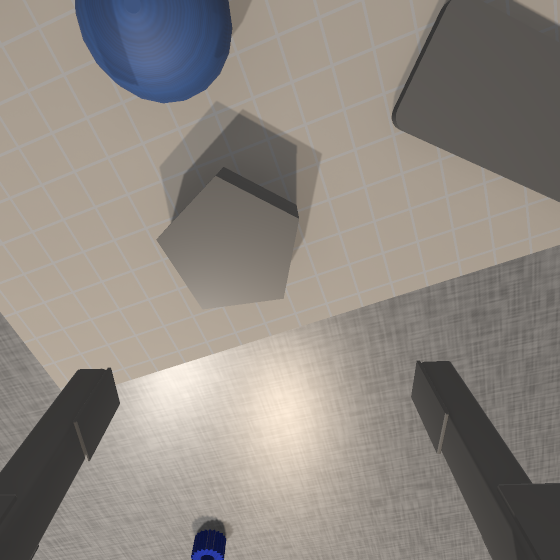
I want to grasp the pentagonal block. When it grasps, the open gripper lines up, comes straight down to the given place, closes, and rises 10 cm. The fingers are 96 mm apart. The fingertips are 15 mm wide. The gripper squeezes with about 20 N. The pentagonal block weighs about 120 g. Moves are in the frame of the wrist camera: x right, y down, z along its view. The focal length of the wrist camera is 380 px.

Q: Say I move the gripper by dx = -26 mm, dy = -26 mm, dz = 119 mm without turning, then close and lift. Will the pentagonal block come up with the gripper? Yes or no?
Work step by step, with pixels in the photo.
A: Open fingertips: (155, 293) and (306, 289)
Their height above the table: 15 mm
Way in: clear.
The fingers overlap it by 17 mm from their tips.
Width at the pads: 52 mm
Once gripped, the pads press on it about 20° from head-on.
Weight: about 120 g
Center of mass: (234, 242), 32 mm horizontally from the middle of where it's gripped
The pads can hold that.
Answer: Yes

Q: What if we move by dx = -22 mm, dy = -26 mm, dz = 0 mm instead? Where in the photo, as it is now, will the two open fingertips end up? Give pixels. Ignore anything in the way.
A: (46, 305) and (344, 298)

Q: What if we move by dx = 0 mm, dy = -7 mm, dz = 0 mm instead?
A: (116, 364) and (413, 358)
